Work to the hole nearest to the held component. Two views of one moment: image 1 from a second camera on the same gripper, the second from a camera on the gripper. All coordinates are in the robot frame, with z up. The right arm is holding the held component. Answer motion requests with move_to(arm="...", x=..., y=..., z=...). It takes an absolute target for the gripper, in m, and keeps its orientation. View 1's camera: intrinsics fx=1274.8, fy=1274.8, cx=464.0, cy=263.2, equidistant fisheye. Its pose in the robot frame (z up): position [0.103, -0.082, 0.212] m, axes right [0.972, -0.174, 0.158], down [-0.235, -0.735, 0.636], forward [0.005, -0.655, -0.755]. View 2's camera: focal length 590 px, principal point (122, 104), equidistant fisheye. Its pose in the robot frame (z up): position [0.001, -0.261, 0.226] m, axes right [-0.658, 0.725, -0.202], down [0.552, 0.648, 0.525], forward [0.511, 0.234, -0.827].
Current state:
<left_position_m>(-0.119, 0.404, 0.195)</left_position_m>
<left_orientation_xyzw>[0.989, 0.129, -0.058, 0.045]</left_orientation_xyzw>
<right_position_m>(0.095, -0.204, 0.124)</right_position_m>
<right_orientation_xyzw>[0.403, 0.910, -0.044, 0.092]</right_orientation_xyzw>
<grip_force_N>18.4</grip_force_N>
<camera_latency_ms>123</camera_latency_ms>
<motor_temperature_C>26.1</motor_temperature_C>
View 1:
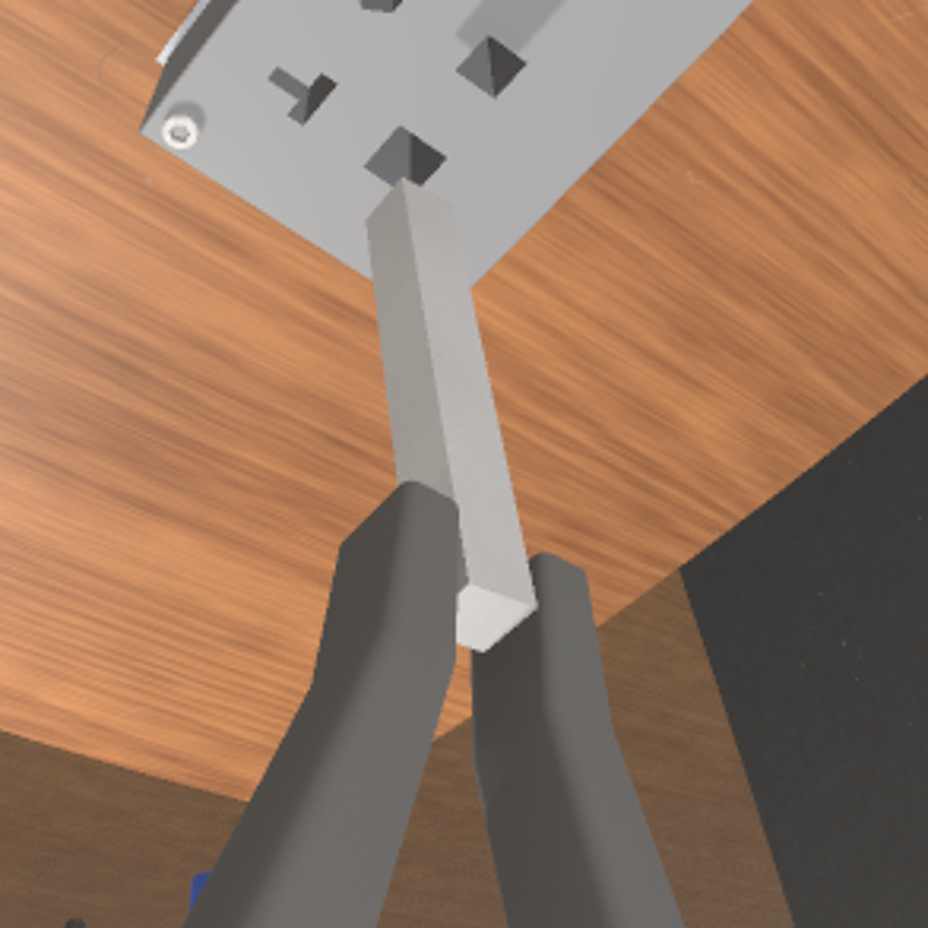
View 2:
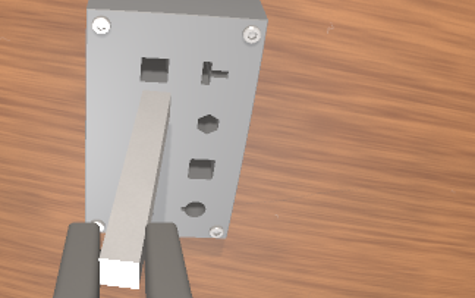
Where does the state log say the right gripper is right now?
(0.095, -0.204, 0.124)
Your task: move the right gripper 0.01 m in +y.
move_to(arm="right", x=0.095, y=-0.194, z=0.124)
